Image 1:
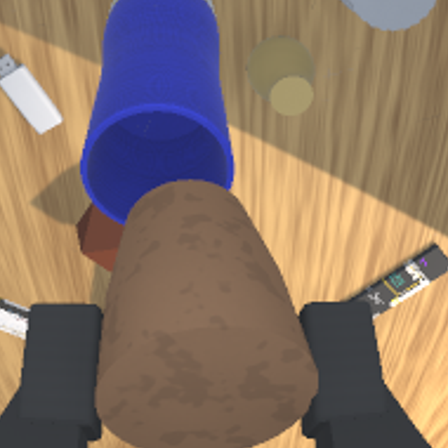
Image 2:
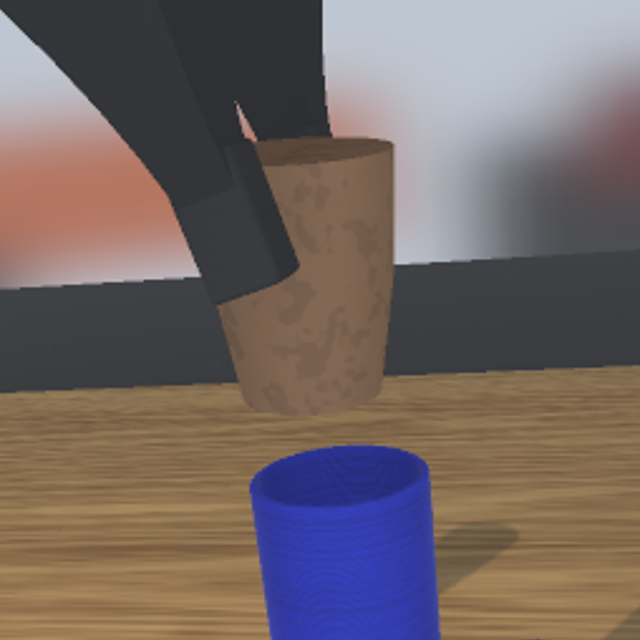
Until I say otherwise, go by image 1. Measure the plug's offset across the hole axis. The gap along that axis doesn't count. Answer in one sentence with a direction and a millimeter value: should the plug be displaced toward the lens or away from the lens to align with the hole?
It should be displaced 1.4 mm toward the lens.

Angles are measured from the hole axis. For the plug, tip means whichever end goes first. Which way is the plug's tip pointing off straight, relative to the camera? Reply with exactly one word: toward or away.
away

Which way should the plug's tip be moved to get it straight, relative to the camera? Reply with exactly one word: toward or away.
toward

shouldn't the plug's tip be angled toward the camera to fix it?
yes

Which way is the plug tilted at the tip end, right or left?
Left

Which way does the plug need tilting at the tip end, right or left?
Right

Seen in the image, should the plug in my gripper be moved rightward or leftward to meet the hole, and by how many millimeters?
Leftward, 5.2 mm

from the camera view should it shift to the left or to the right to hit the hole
to the left
